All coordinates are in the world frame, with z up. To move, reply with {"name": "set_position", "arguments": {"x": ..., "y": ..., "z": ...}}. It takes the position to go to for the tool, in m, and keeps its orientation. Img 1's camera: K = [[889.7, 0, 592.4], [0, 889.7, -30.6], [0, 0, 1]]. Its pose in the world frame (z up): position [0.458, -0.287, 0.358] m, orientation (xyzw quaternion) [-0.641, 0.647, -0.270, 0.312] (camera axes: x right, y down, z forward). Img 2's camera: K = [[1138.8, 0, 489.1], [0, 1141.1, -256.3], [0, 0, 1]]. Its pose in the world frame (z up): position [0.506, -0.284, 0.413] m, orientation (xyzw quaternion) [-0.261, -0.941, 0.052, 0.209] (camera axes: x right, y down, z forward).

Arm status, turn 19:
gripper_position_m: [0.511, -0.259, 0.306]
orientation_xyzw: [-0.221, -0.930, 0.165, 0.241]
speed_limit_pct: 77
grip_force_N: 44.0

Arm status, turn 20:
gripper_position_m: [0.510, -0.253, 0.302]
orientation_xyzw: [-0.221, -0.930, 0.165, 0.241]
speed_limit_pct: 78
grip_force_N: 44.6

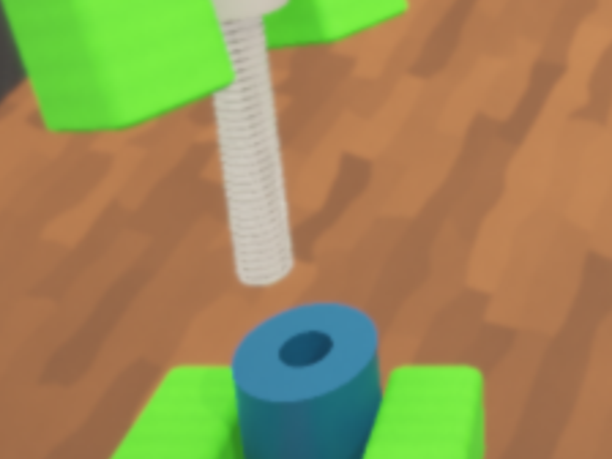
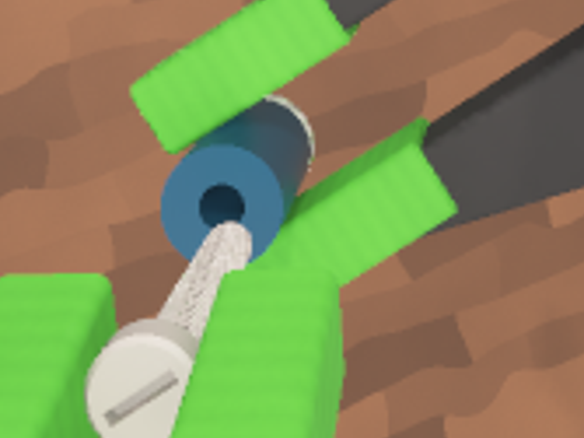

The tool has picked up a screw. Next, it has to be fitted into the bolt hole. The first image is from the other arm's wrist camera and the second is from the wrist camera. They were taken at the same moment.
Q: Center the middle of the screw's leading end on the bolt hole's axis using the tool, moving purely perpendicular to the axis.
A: {"name": "set_position", "arguments": {"x": 0.513, "y": -0.255, "z": 0.301}}
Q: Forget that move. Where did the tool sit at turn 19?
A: [0.511, -0.259, 0.306]
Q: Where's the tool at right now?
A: [0.510, -0.253, 0.302]
